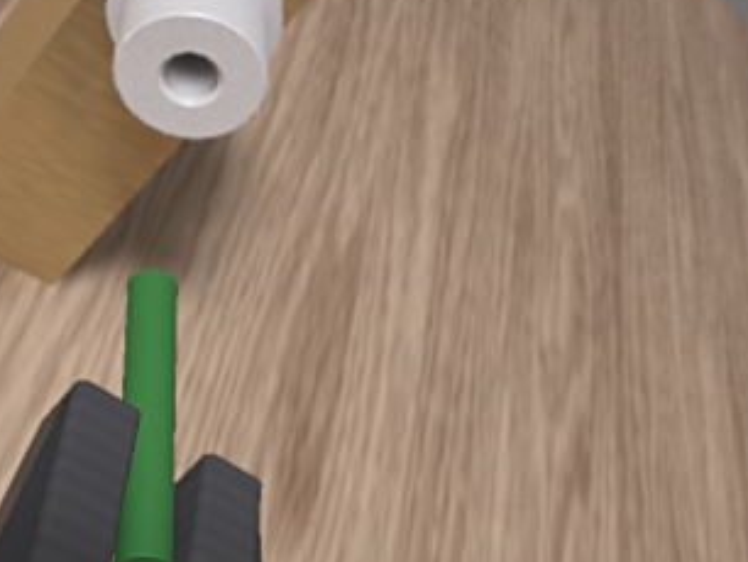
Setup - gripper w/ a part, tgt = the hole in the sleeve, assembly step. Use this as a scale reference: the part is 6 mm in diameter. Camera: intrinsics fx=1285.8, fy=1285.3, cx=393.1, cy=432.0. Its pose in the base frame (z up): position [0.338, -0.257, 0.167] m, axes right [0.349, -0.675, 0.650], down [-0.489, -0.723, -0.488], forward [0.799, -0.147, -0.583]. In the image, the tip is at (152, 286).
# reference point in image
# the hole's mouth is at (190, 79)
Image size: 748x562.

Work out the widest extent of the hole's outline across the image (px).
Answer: 57 px

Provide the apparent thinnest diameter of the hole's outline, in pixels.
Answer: 46 px

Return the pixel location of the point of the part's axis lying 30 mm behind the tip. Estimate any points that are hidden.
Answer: (145, 495)

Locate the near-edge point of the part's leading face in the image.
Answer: (153, 269)

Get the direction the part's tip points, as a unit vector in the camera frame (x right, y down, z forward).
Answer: [-0.08, -0.81, 0.58]

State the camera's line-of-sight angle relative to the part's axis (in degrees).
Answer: 48 deg

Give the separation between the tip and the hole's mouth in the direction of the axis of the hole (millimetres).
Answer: 41.0 mm

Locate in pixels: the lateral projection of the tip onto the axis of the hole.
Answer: (175, 292)

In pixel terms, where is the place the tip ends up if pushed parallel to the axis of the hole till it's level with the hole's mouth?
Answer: (171, 73)

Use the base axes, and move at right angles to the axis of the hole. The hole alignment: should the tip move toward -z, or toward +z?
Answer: +z

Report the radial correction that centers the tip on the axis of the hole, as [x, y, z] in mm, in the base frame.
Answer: [1.4, -2.3, 0.9]

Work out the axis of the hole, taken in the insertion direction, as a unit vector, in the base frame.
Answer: [0.86, 0.52, 0.00]

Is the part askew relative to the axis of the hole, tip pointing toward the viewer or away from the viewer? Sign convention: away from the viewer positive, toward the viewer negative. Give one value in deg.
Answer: -1

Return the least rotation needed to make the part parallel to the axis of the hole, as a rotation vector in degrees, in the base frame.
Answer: [0, 0, -2]
